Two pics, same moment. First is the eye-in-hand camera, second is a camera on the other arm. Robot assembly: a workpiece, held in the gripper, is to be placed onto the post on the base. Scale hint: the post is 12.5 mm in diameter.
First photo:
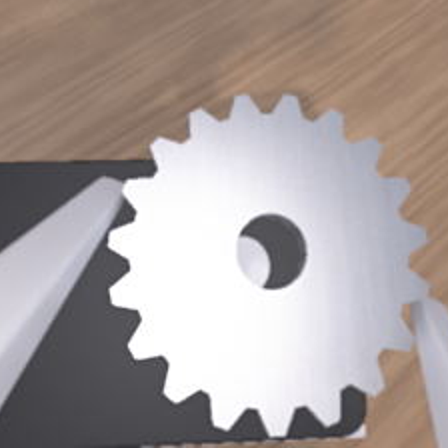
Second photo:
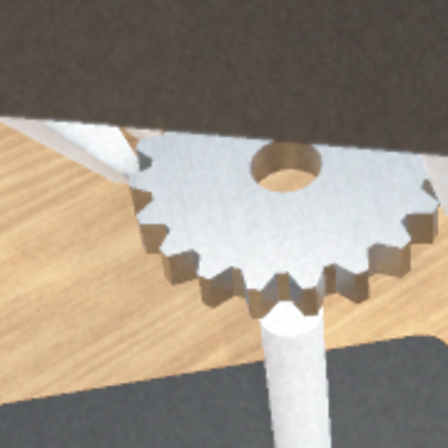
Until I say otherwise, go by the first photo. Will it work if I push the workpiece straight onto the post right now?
Not yet. Shift the workpiece 1.6 mm left. Then push it straight on.
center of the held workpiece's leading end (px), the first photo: (265, 254)
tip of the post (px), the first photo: (241, 265)
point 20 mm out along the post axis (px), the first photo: (250, 260)
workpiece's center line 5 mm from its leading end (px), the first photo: (268, 252)
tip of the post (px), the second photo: (290, 310)
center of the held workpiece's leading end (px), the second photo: (288, 196)
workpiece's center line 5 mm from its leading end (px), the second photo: (286, 177)
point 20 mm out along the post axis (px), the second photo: (284, 247)
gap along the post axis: 33.7 mm
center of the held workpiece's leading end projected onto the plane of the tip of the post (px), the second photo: (298, 308)
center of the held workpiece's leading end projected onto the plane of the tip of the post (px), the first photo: (248, 263)
